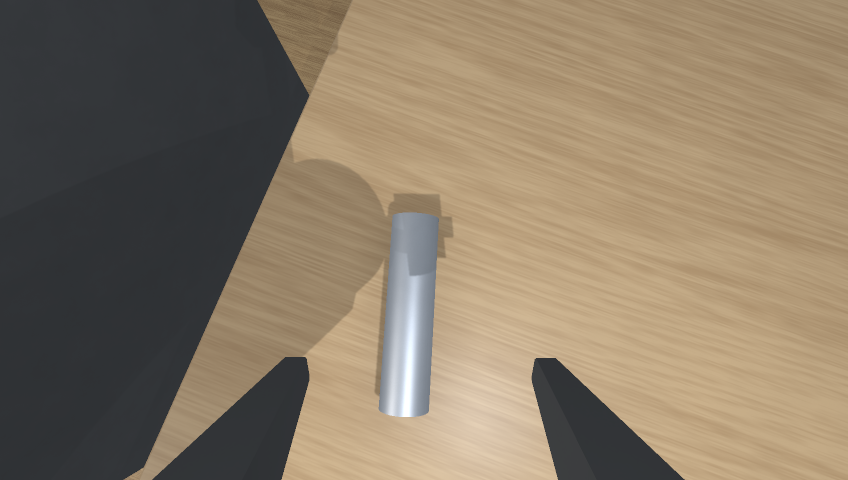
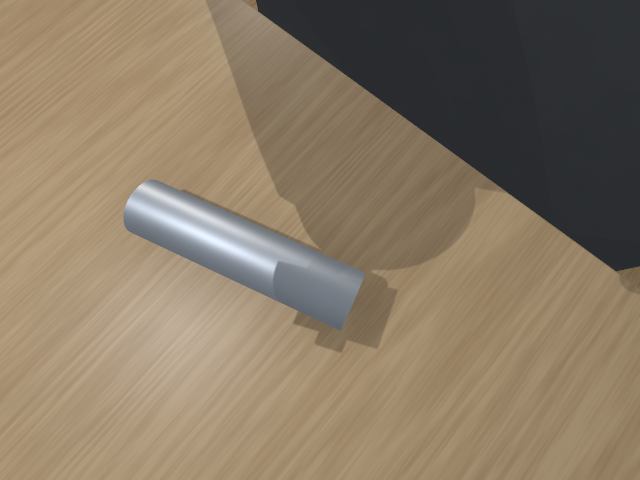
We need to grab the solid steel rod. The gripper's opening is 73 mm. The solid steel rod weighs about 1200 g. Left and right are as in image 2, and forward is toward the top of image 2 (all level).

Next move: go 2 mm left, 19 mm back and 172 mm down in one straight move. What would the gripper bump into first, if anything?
The solid steel rod
